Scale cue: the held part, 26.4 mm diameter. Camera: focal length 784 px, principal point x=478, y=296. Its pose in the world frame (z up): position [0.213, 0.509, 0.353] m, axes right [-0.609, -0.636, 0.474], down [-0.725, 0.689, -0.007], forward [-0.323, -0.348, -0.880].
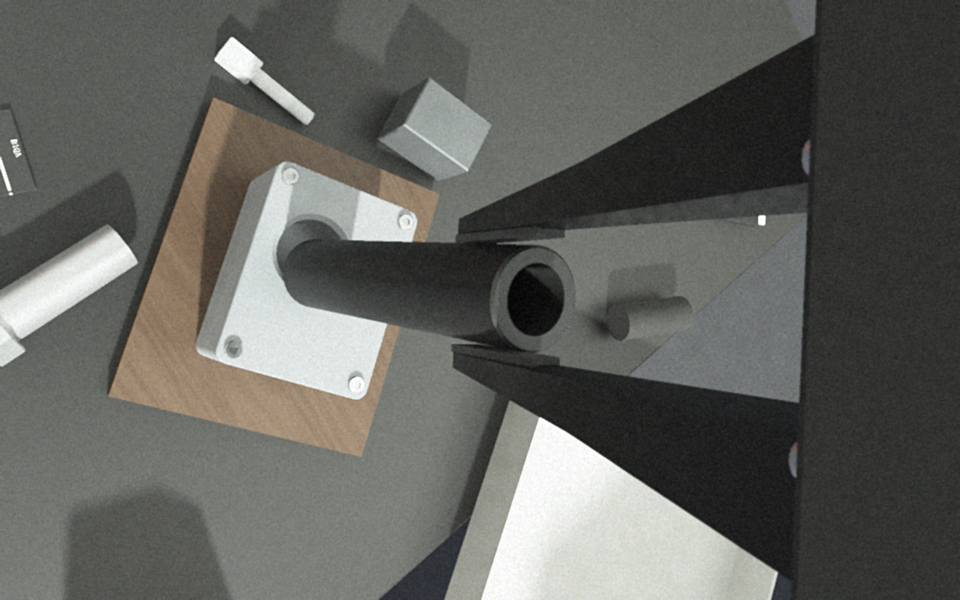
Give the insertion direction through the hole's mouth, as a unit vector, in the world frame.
[0.00, 0.00, -1.00]
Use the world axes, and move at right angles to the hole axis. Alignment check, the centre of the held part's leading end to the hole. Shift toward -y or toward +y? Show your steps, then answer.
Move toward the bottom of the picture ≈ -7.6 mm, along [-0.83, 0.56, 0.00]
Move further from the camera ≈ 1.0 mm, along [-0.56, -0.83, 0.00]
y: -7.6 × 0.56 + 1.0 × -0.83 = -5.1 mm
Answer: -y
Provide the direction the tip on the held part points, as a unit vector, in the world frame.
[0.13, 0.03, -0.99]
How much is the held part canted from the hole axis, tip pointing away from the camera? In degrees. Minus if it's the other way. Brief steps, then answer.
Tip at x=316, y=273
50 mm back along its center line: x=376, y=280
If it were straight, that would be at x=360, y=268
The difference has a component of 13.6 px further from the camera
At about 2.89 px/mm, that's 13.6 / 2.89 = 4.7 mm
Its rear end leans asin(4.7 / 50) = 5° that way, so its tip points nearer to the camera
Answer: -5
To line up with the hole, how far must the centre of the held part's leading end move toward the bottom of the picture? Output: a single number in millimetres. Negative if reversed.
-7.6
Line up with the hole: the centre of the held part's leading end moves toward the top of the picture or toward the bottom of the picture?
up
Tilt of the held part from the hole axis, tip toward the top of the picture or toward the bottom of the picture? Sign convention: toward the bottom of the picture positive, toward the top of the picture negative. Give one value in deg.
-5
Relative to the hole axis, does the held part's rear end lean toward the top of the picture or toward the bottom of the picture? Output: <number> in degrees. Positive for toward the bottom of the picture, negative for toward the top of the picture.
5
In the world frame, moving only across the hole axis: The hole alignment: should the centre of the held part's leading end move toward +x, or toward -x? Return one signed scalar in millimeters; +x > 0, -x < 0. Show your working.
Move toward the bottom of the picture ≈ -7.6 mm, along [-0.83, 0.56, 0.00]
Move further from the camera ≈ 1.0 mm, along [-0.56, -0.83, 0.00]
x: -7.6 × -0.83 + 1.0 × -0.56 = 5.7 mm
Answer: 5.7
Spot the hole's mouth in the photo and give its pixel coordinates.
x=312, y=253
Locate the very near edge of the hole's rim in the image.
x=278, y=258
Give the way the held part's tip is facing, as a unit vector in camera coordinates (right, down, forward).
[-0.57, -0.07, 0.82]
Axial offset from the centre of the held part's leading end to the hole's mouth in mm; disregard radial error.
3.4 mm
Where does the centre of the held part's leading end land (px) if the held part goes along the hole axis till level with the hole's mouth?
x=313, y=273
